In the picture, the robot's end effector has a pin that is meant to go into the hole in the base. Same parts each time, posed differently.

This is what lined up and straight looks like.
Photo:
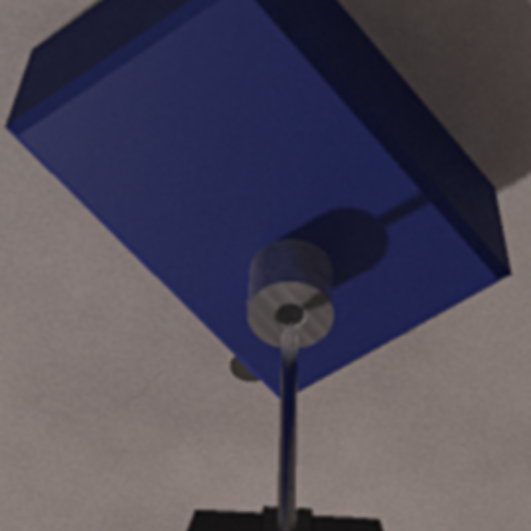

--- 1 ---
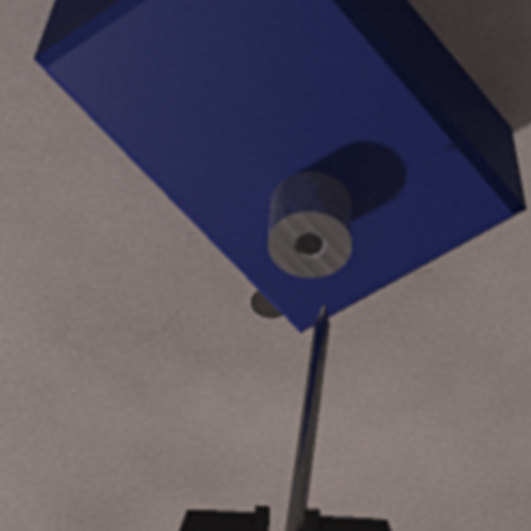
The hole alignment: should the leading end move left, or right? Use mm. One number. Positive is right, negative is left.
-2.1

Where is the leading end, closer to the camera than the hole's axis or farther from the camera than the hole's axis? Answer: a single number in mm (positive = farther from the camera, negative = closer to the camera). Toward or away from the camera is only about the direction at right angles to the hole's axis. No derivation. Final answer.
+1.6

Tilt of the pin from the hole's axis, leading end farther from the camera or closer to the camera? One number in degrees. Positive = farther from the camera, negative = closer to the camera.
-5

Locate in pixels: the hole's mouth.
(309, 245)

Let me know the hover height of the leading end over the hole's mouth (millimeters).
9.6 mm

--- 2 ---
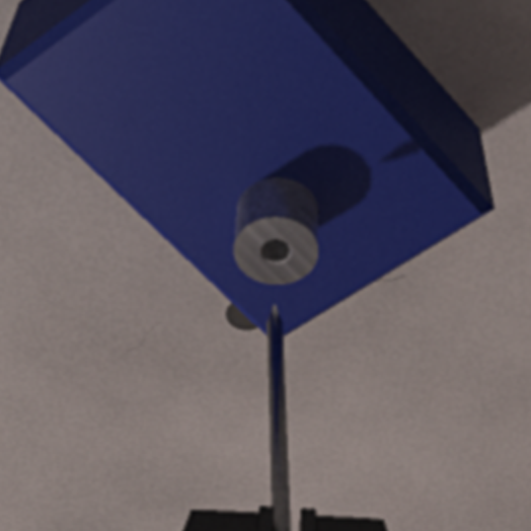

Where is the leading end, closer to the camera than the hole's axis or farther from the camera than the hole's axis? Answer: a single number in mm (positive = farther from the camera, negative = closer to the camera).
+2.2

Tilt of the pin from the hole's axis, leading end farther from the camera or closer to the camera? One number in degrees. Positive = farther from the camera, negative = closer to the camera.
-5

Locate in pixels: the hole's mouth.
(276, 251)

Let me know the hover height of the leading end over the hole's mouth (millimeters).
7.9 mm

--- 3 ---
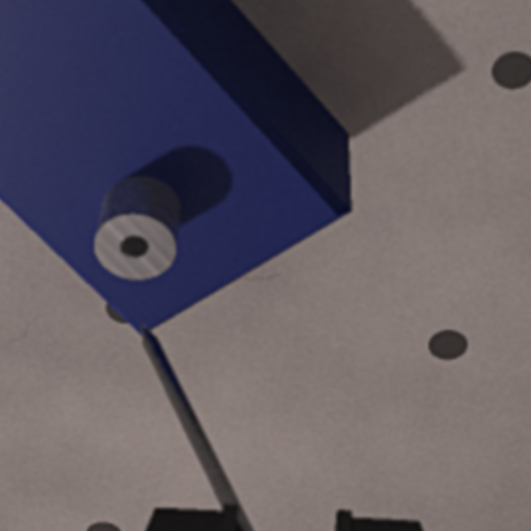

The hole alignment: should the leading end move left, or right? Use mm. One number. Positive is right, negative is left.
-2.5

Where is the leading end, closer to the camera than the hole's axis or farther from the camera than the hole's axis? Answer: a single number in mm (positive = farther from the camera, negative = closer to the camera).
-0.8

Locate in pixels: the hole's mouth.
(135, 247)

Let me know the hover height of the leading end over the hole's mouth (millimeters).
15.5 mm

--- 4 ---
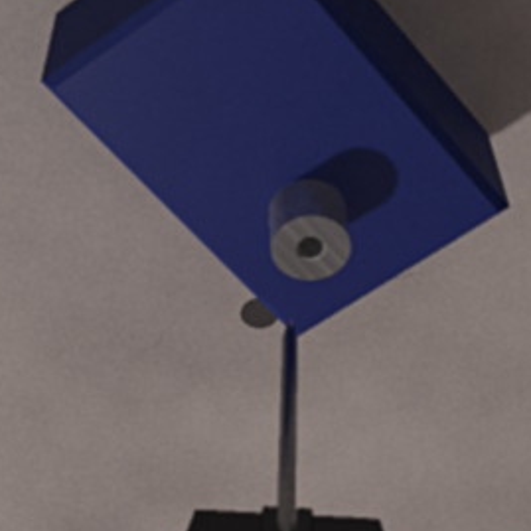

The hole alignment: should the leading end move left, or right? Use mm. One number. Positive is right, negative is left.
+3.3

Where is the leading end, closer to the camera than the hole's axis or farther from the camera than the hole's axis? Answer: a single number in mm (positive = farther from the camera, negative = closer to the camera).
-1.6

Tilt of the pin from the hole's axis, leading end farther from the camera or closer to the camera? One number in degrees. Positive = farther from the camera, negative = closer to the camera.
0

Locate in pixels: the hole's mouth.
(310, 248)

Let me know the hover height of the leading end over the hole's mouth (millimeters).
16.2 mm

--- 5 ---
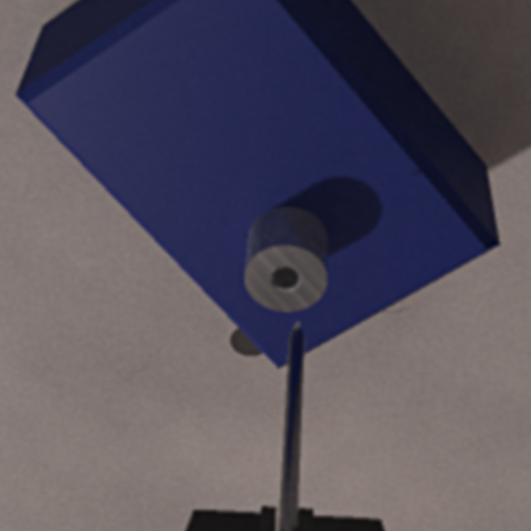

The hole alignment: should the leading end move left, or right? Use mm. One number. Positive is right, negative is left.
-1.8

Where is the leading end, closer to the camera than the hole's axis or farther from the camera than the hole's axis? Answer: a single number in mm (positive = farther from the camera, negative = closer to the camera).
-0.5

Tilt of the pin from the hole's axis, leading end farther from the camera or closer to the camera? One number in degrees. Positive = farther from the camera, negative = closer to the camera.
-1

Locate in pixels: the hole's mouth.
(285, 279)

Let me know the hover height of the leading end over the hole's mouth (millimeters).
9.1 mm

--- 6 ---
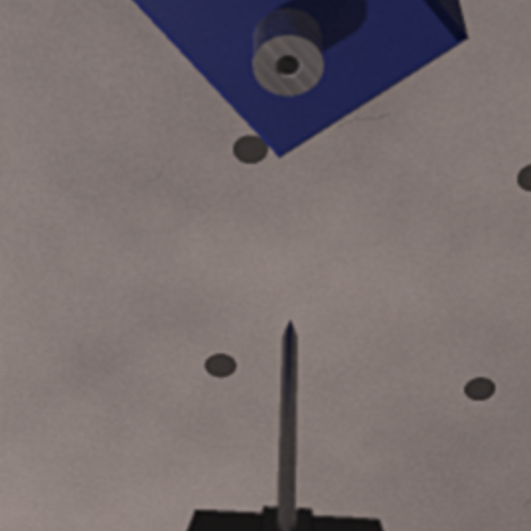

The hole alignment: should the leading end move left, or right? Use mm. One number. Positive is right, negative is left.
+0.4

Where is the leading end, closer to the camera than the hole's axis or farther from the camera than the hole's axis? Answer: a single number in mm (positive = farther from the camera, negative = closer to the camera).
+6.9

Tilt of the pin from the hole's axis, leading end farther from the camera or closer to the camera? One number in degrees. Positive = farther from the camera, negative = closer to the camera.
0

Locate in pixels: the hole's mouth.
(288, 65)

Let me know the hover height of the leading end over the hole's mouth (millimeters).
49.9 mm

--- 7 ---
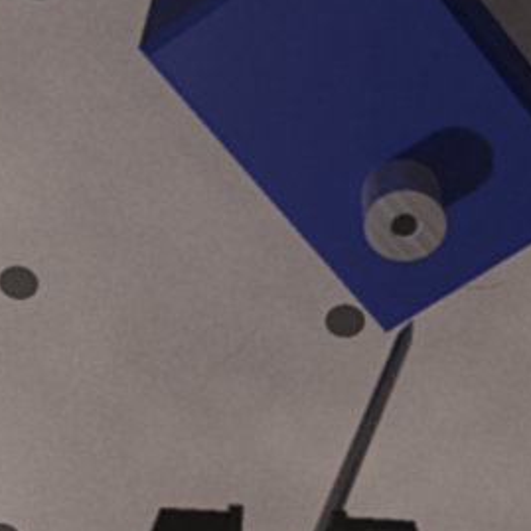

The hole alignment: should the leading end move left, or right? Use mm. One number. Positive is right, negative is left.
+0.6

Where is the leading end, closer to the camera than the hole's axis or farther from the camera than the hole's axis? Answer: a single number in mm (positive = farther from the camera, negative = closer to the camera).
+2.5

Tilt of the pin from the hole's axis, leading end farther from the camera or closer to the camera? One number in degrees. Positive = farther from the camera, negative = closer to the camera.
-8

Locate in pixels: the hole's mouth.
(405, 226)

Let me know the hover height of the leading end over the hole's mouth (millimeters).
17.8 mm
